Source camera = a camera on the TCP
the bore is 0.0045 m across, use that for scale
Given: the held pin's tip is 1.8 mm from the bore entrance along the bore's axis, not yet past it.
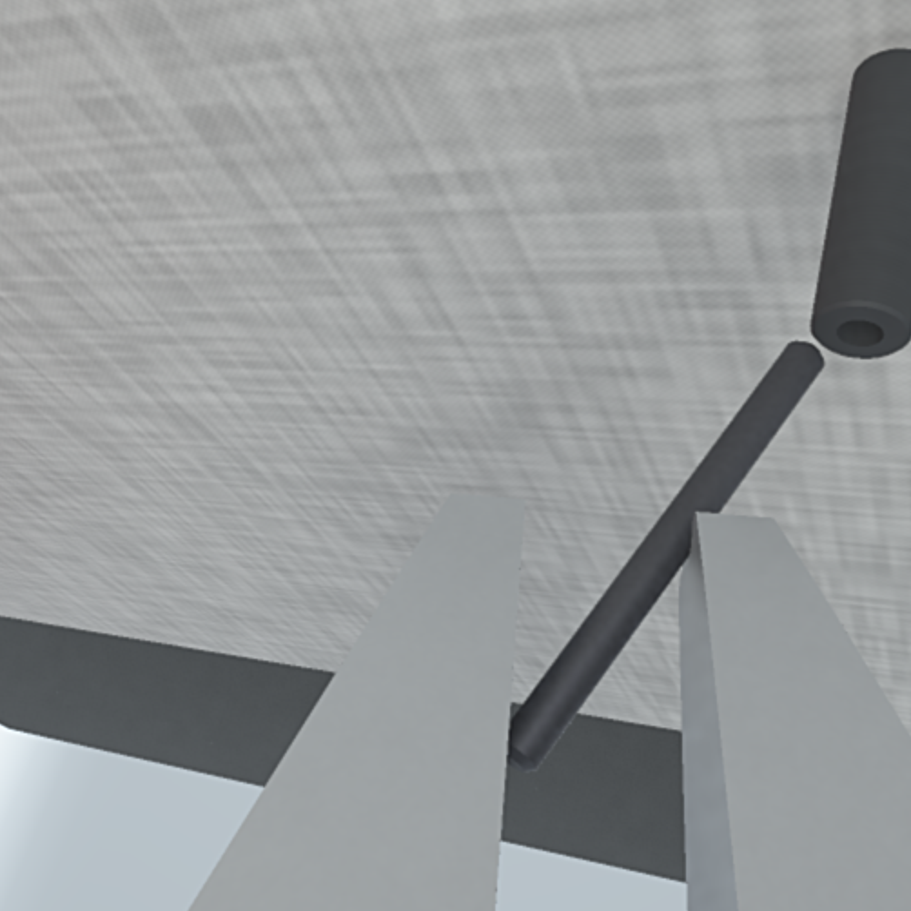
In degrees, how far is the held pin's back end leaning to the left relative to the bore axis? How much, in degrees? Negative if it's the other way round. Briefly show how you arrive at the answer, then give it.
Leading end at (808, 351)
50 mm back along its center line: (520, 749)
If it were straight, that would be at (724, 850)
The difference has a component of 215.5 px to the left
At about 12.09 px/mm, that's 215.5 / 12.09 = 17.8 mm
Its back end leans asin(17.8 / 50) = 21° that way, so its leading end points to the right
=> 21
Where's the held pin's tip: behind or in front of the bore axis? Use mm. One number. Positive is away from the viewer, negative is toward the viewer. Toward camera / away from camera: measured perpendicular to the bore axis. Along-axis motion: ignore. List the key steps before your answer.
Leading end at (808, 351), bore at (860, 333)
Gap along the axis ≈ 1.8 mm
Pushed straight in, it lands at (811, 336)
Its miss has a component of 8.4 px away from the viewer
Scale that way ≈ 5.8 px/mm
Offset = 8.4 / 5.8 = 1.4 mm
=> 1.4
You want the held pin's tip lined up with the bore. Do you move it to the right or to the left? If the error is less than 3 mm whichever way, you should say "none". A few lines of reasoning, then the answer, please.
Leading end at (808, 351), bore at (860, 333)
Gap along the axis ≈ 1.8 mm
Pushed straight in, it lands at (811, 336)
Its miss has a component of 47.7 px to the left
Scale that way ≈ 10.5 px/mm
Offset = 47.7 / 10.5 = 4.5 mm
=> right
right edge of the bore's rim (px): (884, 336)
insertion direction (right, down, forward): [0.28, -0.86, 0.43]
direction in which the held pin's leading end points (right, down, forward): [0.61, -0.71, 0.35]
